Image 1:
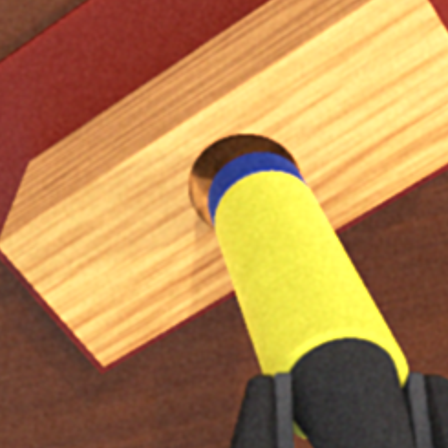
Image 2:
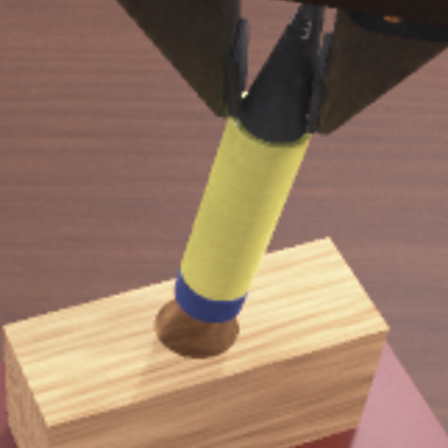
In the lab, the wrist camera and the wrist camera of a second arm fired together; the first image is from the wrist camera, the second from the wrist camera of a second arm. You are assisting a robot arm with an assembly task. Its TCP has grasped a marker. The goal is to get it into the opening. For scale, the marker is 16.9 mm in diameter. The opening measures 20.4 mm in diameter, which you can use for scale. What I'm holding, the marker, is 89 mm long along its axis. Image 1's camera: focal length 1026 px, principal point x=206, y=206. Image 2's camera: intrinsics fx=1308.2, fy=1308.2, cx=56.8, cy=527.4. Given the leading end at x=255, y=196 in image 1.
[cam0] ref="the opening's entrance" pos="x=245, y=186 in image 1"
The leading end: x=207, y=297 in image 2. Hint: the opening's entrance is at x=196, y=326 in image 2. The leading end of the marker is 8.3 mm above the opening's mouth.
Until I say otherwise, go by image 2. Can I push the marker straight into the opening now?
Not yet. Swing the marker's back end 8.3 deg to the left, pivoting on its leading end. Move the marker 1.7 mm to the left and 1.9 mm nearer to the camera. Then push it straight in.
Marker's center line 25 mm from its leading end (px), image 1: x=287, y=267
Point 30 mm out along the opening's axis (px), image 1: x=251, y=268
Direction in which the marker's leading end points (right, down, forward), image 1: [-0.15, -0.43, 0.89]
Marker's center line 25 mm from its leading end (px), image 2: x=234, y=223
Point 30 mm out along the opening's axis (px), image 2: x=208, y=235
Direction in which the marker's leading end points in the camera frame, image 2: [-0.14, 0.50, 0.85]
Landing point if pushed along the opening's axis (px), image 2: x=204, y=321
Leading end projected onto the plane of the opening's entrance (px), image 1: x=253, y=176
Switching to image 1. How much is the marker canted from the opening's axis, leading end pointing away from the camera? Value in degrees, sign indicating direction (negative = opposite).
-1.0
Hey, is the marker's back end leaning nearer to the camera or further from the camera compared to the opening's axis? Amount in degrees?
1.0 deg further
